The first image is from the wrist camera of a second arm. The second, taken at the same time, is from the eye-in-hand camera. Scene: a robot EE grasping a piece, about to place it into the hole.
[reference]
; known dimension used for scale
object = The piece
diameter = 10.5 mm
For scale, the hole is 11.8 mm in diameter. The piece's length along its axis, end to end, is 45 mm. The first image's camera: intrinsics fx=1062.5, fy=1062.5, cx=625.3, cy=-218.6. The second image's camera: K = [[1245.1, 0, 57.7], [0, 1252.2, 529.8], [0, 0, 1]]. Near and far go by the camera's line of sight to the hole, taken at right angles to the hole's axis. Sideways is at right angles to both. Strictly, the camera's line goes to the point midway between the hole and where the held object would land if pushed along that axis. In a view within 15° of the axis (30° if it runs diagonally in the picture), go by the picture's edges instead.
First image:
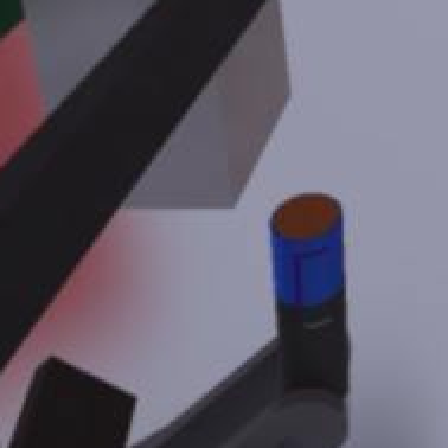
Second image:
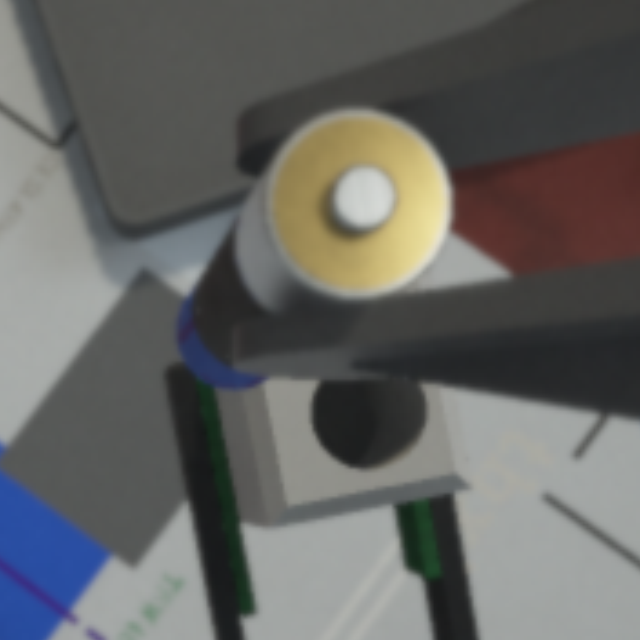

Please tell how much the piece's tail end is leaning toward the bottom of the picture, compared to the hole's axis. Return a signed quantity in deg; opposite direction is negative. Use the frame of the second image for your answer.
-2

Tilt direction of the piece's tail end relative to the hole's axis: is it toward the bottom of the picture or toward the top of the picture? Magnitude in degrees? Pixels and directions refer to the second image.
2° up

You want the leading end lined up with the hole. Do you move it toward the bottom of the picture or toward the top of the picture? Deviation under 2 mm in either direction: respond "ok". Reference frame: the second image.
Down

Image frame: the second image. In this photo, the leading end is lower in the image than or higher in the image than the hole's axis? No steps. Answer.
Higher

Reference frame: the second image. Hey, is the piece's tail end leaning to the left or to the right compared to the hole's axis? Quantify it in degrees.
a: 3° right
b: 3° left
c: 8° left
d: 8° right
a

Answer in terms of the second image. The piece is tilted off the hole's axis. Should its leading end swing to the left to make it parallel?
No

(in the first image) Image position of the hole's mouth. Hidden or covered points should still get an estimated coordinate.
[173, 169]

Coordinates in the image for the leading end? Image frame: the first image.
[306, 215]

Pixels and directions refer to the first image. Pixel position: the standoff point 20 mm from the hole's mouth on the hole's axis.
[193, 286]

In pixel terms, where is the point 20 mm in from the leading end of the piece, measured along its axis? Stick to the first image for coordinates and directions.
[312, 318]

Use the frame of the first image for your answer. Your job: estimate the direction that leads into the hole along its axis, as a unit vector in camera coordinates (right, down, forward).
[0.00, -0.95, -0.32]

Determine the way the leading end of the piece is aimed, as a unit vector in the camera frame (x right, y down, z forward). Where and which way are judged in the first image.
[0.06, -0.94, -0.34]

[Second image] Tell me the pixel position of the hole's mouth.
[368, 411]

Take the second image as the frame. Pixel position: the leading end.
[233, 332]

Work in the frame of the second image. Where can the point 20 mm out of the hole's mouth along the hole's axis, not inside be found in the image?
[418, 397]

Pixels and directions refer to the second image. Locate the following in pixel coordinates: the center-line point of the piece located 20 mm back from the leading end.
[275, 288]

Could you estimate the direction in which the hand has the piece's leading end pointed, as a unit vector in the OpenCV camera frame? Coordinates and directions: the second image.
[-0.02, 0.00, 1.00]

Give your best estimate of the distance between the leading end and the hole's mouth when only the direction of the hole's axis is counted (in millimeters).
15.6

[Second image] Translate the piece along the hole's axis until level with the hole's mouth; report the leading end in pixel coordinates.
[217, 351]

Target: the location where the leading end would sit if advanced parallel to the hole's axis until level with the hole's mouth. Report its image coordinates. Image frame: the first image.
[295, 127]

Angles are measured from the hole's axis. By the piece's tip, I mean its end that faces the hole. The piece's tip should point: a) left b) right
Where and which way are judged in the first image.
a

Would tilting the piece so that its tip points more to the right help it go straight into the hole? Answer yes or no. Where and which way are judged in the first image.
no
